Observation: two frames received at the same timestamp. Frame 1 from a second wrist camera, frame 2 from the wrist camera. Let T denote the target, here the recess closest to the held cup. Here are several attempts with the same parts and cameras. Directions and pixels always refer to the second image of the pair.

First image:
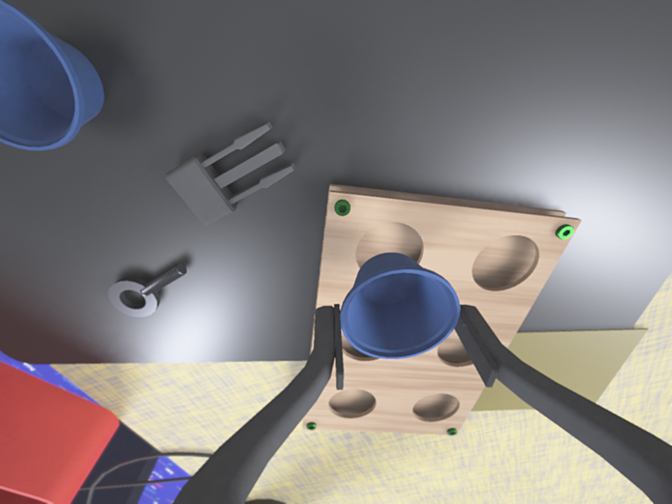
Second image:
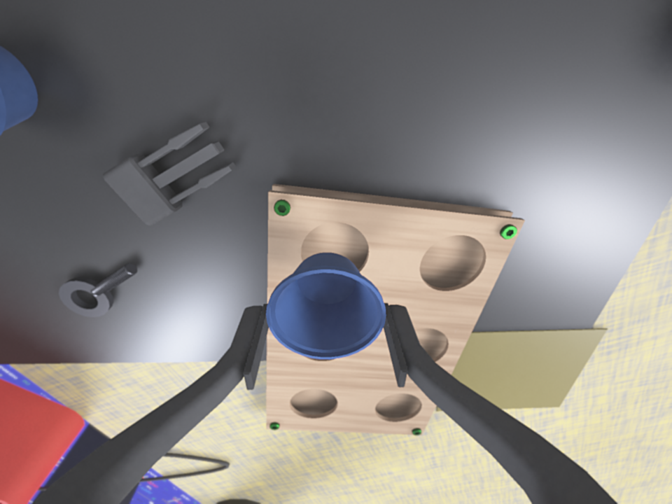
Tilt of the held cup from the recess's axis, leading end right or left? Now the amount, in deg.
1 degree right

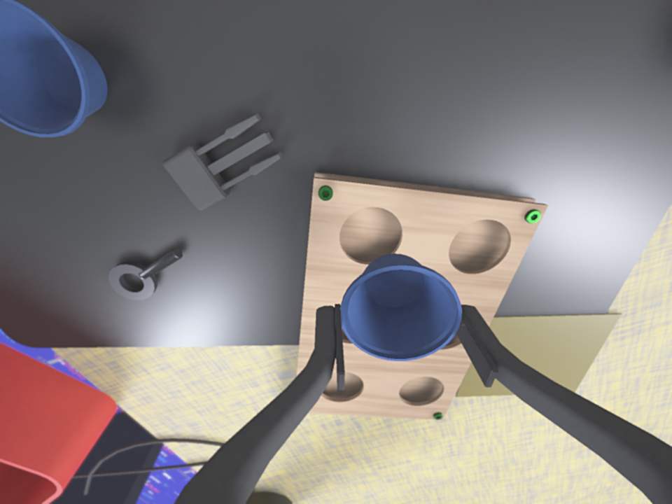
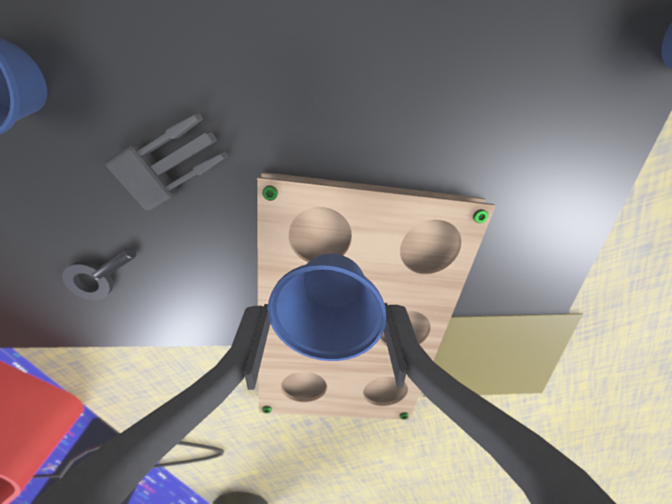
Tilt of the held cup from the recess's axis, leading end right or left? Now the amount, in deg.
7 degrees right

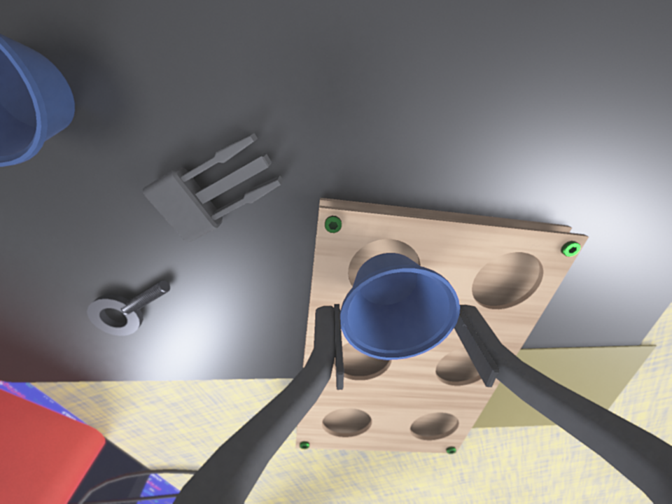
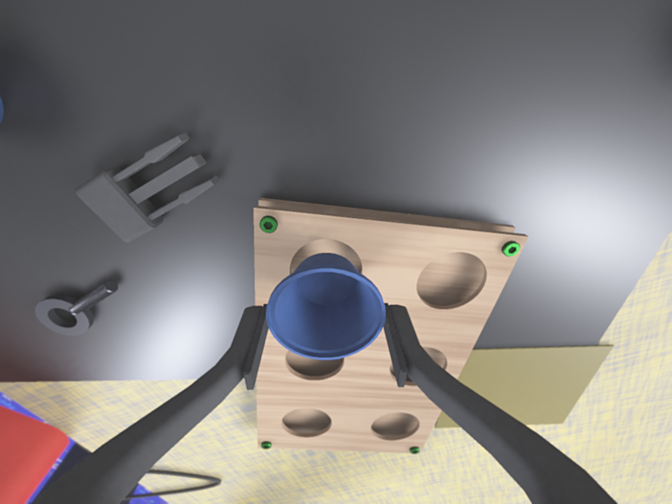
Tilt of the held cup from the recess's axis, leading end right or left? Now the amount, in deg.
0 degrees

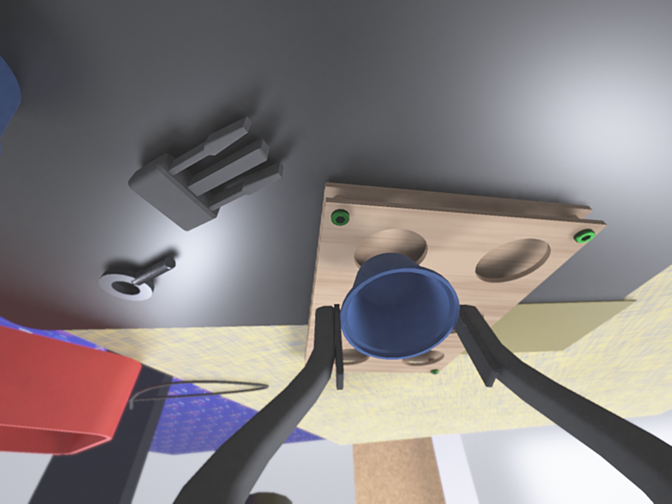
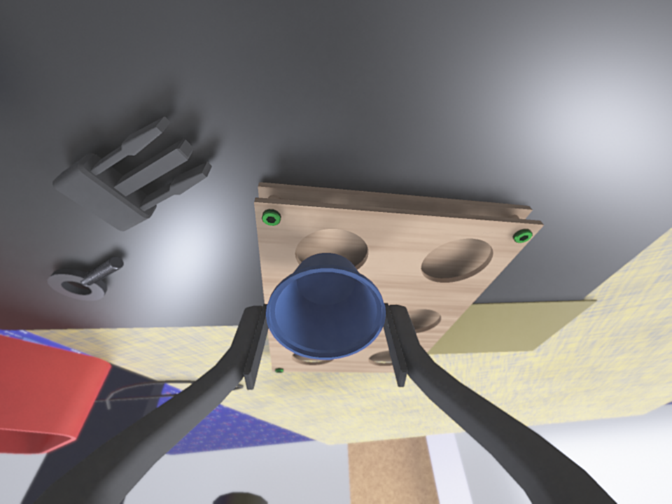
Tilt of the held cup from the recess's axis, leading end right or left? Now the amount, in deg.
0 degrees

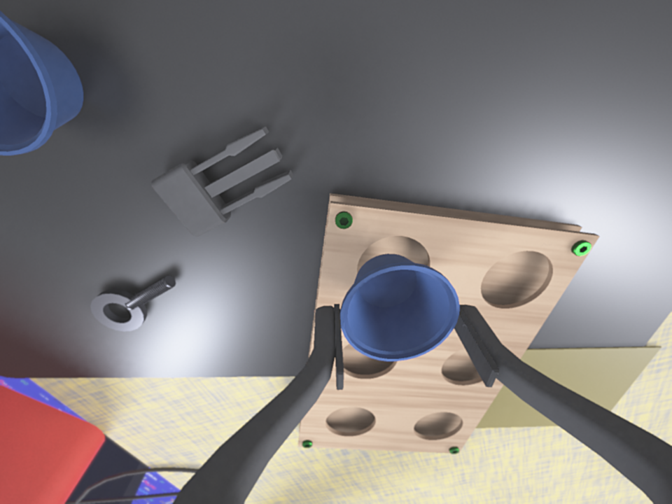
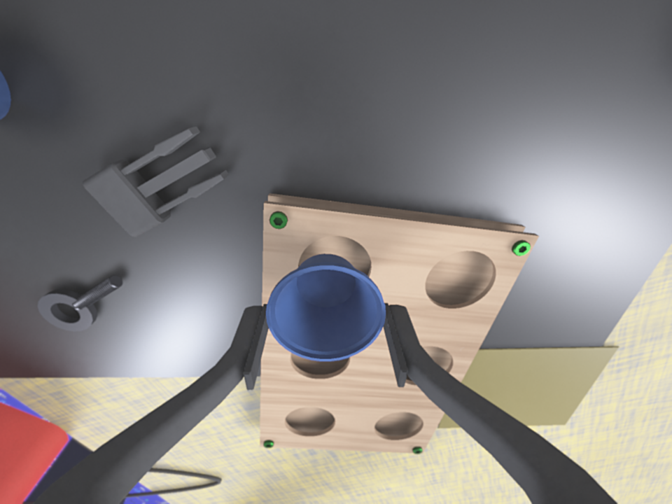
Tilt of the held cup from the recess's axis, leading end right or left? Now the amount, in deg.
0 degrees
